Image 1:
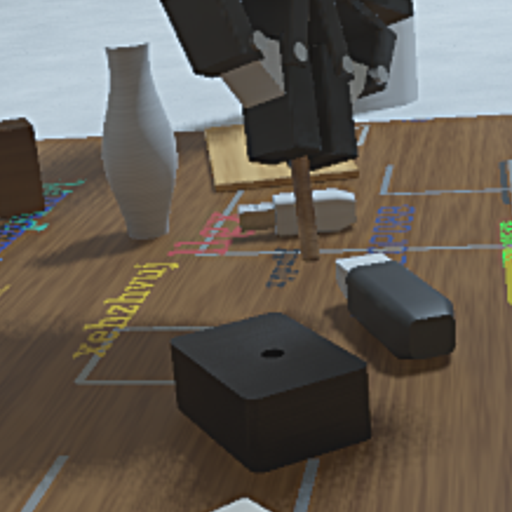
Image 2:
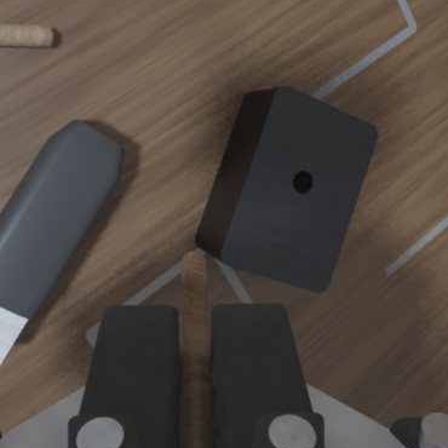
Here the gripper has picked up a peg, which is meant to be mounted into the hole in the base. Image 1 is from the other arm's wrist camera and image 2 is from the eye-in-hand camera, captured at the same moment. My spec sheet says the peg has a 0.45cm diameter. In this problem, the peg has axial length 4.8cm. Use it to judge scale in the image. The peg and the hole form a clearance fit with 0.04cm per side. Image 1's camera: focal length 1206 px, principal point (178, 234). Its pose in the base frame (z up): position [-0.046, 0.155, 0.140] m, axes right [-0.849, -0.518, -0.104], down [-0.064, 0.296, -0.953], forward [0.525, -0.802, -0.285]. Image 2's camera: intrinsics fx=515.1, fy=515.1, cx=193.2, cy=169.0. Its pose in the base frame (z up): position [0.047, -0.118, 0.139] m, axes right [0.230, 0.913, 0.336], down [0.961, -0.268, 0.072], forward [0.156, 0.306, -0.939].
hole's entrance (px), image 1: (272, 353)
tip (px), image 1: (311, 260)
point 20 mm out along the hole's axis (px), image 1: (265, 267)
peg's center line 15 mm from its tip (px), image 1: (303, 200)
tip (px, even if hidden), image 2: (193, 259)
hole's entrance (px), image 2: (302, 182)
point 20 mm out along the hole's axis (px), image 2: (359, 192)
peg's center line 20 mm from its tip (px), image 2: (194, 332)
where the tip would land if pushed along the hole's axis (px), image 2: (177, 248)
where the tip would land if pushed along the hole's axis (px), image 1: (314, 301)

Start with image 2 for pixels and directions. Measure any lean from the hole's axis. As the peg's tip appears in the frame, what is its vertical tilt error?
Tip tilted up

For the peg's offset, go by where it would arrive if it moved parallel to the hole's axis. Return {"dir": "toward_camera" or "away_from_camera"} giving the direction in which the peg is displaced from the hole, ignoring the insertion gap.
{"dir": "toward_camera"}

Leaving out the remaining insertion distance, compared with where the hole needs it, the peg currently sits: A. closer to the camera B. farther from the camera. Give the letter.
A

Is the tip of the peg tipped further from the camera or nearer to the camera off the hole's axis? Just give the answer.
further

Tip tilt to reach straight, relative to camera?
11° toward the camera.

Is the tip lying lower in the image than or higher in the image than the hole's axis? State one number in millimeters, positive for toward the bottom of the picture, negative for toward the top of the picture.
+22.8

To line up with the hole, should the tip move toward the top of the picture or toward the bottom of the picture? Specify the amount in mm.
up, 22.8 mm
